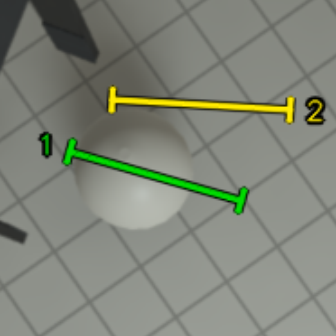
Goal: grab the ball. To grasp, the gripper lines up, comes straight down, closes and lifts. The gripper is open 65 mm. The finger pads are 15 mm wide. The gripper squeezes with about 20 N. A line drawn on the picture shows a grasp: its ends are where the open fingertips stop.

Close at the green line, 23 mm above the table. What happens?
It's held firmly, and lifts cleanly.
